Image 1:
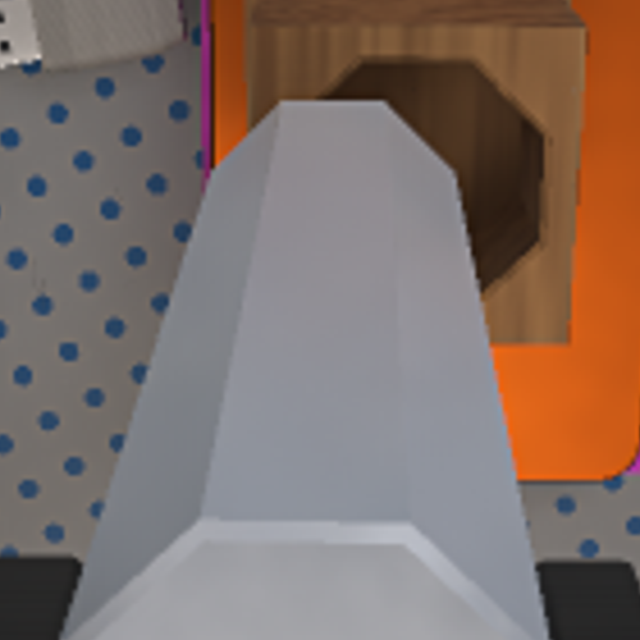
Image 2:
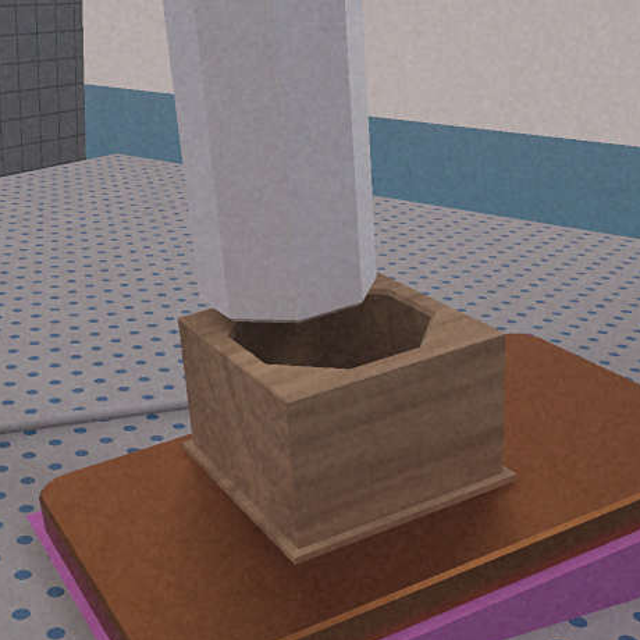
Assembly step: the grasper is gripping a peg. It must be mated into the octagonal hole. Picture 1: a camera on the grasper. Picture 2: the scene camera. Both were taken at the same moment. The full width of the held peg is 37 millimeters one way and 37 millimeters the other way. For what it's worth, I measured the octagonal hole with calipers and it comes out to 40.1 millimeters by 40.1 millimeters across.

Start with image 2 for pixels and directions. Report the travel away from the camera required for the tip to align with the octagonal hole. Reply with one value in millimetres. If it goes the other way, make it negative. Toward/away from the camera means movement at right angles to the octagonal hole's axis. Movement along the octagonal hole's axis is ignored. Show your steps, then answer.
Image 2: tip at (288, 292), octagonal hole at (331, 324)
Image 1: tip at (332, 217), octagonal hole at (413, 190)
Let g be the gap along the axis, d the offset away from image 2's camera, and s the offset to the right in image 2
s ≈ -9.0 mm
In image 2 it looks 7.8 mm out along the axis: 0.92 g + 0.4 d + 0.01 s = 7.8
In image 1 it looks -13.0 mm across the axis (right is positive): -0.75 d + 0.66 s = -13.0
Solving: g = 4.5 mm, d = 9.4 mm
Answer: -9.4

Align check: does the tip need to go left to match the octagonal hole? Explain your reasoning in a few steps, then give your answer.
Tip at (288, 292), octagonal hole at (331, 324)
Gap along the axis ≈ 4.4 mm
Pushed straight in, it lands at (289, 310)
Its miss has a component of 40.7 px left
Scale that way ≈ 4.54 px/mm
Offset = 40.7 / 4.54 = 9.0 mm
Answer: no
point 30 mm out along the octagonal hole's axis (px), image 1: (424, 244)
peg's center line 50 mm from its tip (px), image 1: (326, 322)
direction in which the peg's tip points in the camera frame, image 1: [0.05, -0.35, 0.94]
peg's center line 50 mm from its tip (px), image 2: (268, 66)
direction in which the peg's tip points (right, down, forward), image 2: [0.12, 0.92, 0.38]
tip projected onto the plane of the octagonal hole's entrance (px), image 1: (332, 210)

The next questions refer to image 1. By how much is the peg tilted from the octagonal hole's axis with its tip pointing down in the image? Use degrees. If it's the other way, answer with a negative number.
0

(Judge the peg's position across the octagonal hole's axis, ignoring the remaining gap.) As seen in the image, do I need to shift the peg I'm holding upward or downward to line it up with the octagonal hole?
upward
